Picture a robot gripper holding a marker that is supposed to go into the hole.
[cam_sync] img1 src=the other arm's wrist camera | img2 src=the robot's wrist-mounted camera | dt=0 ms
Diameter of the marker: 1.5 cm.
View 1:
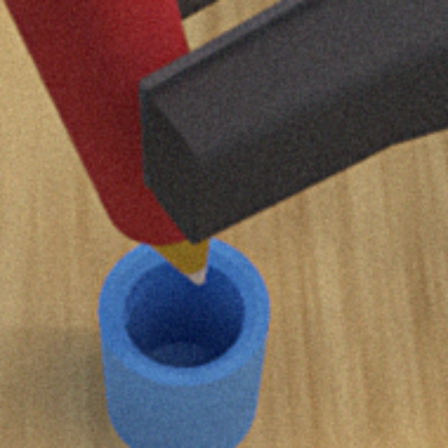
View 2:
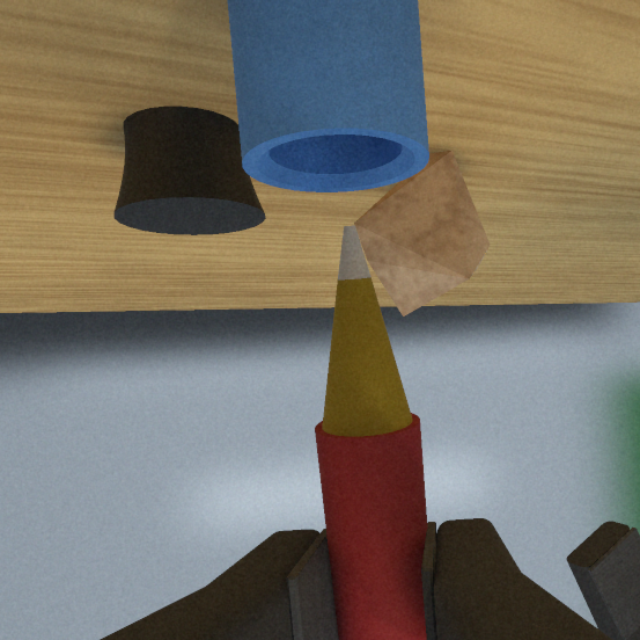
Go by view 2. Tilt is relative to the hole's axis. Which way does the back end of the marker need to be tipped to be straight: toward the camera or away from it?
The back end needs to be tipped toward the camera.
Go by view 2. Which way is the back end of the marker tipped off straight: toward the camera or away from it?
The back end is tipped away from the camera.
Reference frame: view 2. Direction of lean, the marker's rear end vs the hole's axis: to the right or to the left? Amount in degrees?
0.7° right
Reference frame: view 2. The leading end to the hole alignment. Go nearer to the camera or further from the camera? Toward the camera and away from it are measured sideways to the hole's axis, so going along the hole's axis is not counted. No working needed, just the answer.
further
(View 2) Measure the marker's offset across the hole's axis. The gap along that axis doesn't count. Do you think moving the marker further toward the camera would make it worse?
Yes
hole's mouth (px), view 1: [184, 308]
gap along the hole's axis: 8.5 mm
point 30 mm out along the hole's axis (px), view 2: [355, 389]
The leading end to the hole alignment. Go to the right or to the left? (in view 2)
left
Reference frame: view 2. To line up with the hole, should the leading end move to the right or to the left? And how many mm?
1.0 mm left
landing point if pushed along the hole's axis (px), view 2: [344, 160]
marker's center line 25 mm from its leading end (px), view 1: [167, 196]
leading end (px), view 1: [199, 279]
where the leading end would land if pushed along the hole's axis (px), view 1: [197, 308]
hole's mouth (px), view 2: [337, 164]
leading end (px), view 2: [349, 226]
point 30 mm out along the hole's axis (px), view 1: [186, 191]
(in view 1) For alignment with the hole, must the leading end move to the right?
no
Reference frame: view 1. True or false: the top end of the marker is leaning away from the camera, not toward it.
False
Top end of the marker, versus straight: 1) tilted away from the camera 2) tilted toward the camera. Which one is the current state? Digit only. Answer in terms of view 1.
2
